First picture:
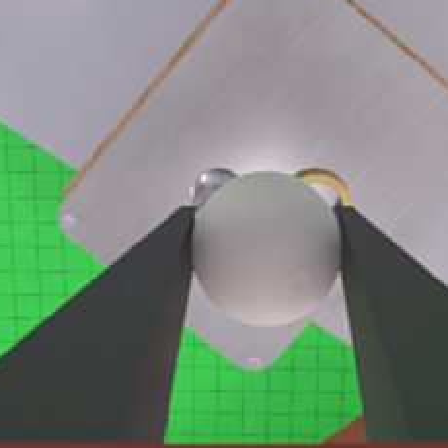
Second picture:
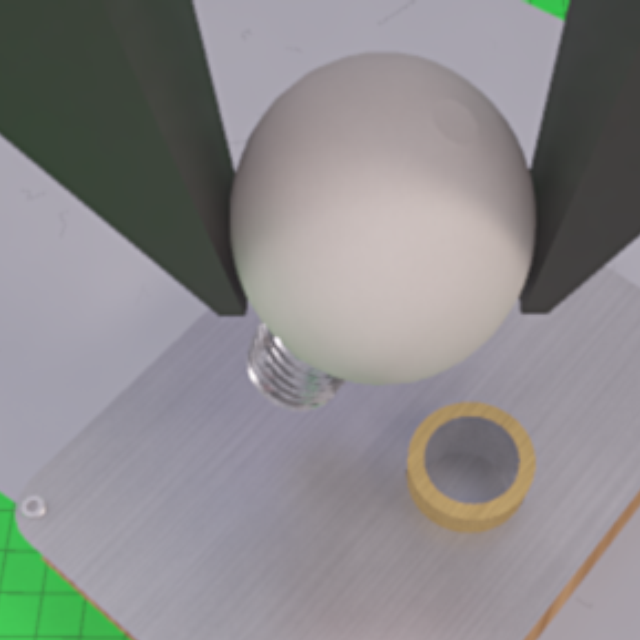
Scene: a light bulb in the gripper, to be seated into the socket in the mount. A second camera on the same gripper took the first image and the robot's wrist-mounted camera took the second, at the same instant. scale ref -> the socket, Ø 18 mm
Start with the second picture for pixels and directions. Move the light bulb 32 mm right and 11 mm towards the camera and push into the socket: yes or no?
No. Swing the light bulb's tail end 23.7° left and 2.5° away from the camera, pivoting on its leading end. Then make that move, and slide it straight in.
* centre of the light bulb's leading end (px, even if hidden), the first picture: x=215, y=192
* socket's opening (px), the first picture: x=316, y=209
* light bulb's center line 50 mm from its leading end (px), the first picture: x=285, y=266
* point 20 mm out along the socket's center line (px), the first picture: x=321, y=233
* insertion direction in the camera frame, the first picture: [0.00, -0.17, 0.99]
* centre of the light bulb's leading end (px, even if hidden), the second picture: x=293, y=368
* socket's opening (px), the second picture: x=471, y=459
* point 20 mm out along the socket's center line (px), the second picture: x=485, y=409
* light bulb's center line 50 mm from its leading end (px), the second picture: x=421, y=172
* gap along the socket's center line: 14 mm
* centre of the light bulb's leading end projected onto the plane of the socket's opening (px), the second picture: x=302, y=407
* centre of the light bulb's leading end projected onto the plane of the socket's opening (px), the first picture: x=219, y=177
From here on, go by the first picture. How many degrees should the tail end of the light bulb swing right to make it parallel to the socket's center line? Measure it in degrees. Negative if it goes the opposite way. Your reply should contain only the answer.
-23.7
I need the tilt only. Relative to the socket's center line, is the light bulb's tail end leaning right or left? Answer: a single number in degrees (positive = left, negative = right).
-23.7
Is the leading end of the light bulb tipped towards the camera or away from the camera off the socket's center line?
towards
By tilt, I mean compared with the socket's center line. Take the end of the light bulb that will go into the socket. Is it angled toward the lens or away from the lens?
Toward the lens
